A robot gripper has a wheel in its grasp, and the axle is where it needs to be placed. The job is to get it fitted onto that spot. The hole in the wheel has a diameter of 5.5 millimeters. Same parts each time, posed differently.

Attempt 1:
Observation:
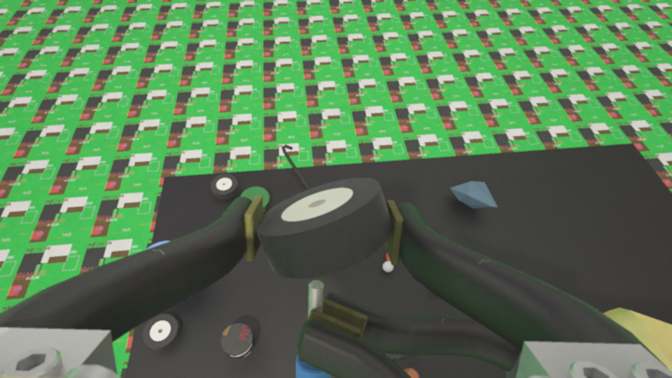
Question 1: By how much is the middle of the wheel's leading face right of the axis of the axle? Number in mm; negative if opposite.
4
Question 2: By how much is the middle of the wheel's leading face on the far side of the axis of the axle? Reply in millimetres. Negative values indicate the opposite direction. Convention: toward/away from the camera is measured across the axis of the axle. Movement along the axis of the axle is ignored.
1
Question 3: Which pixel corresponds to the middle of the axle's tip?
(316, 282)

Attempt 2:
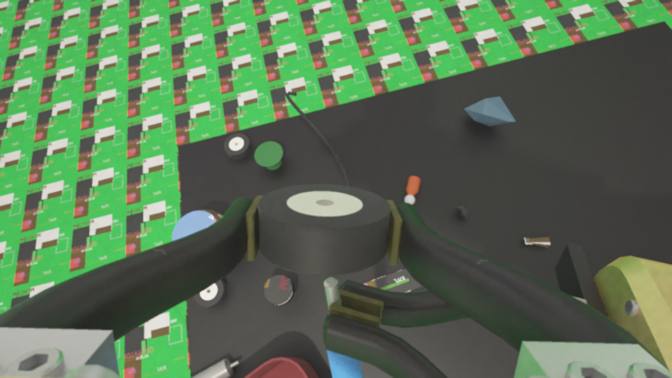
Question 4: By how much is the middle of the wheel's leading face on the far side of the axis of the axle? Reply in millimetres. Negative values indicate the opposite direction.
-2
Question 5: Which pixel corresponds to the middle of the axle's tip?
(330, 280)

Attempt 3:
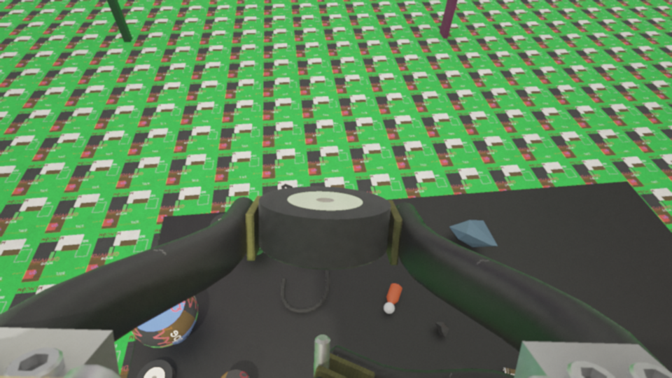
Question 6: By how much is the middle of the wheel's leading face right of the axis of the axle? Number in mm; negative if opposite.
-1
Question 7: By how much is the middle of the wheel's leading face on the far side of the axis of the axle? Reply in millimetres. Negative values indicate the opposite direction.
4
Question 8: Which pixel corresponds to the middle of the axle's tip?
(322, 337)

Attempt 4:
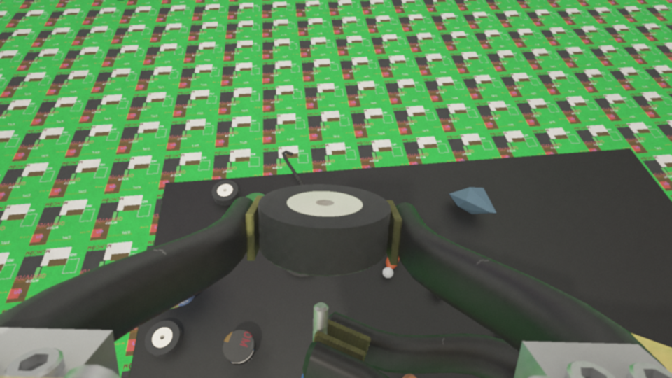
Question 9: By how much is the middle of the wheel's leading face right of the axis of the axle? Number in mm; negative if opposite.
0
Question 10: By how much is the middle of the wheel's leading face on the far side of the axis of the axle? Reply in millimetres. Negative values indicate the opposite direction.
0
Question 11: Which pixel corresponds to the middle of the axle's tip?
(321, 305)

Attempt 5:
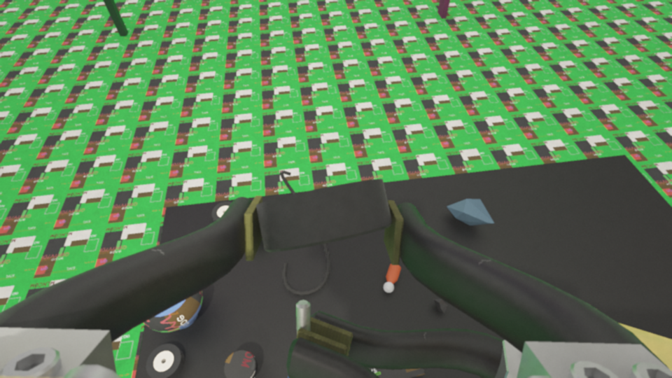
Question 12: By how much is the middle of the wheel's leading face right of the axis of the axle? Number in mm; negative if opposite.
9
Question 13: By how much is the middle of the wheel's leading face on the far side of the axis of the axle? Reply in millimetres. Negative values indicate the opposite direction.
-8
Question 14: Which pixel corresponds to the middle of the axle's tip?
(303, 302)

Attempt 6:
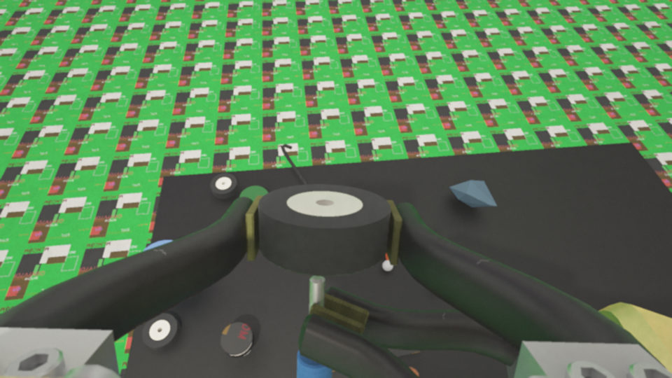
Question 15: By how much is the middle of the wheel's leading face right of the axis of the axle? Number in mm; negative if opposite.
1
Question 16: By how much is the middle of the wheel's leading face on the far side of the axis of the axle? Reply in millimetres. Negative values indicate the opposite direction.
1
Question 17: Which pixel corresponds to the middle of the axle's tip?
(317, 277)

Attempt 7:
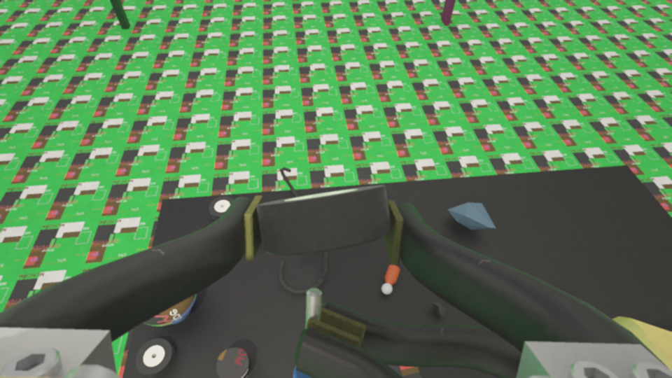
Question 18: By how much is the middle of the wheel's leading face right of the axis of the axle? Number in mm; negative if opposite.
4
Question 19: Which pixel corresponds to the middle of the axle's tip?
(314, 290)

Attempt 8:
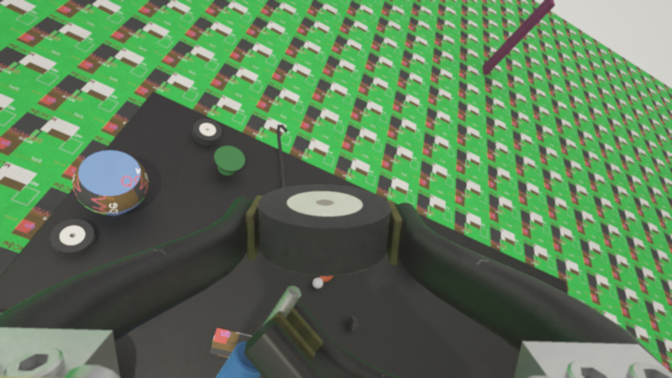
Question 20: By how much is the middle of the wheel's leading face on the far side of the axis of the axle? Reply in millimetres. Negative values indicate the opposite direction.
3
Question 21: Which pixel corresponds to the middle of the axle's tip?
(295, 289)
